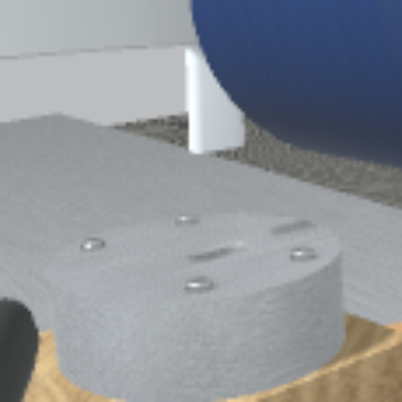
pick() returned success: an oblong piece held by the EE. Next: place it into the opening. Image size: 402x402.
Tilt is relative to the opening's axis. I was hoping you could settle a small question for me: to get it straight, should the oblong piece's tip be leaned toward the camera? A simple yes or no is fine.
Yes
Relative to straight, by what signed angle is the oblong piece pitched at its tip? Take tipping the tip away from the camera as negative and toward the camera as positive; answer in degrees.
-6°
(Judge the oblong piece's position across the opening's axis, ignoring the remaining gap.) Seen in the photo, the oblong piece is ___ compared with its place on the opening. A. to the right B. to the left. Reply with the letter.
A
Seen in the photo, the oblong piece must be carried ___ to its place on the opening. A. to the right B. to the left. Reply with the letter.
B
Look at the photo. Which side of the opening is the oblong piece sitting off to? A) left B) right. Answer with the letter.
B
